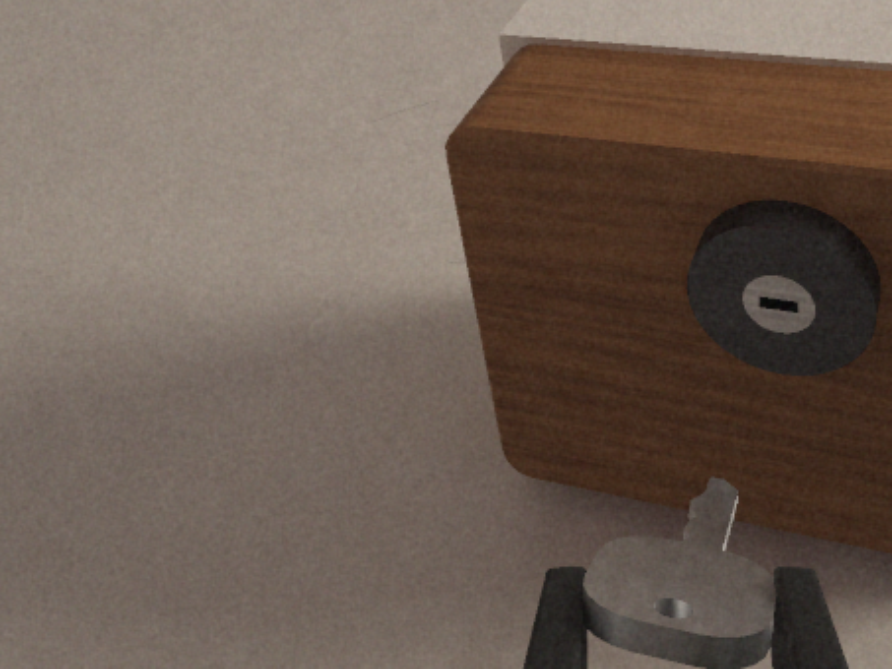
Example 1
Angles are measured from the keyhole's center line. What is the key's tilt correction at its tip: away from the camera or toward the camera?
The tip needs 32° toward the camera.
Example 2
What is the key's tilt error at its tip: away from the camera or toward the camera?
The tip is off by 32° away from the camera.
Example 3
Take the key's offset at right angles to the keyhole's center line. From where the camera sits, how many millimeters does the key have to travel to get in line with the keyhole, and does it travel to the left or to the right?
1.8 mm, to the right
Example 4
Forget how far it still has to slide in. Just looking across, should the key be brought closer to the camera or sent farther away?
farther away
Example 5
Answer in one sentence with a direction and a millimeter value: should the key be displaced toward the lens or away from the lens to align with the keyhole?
It should be displaced 1.7 mm away from the lens.
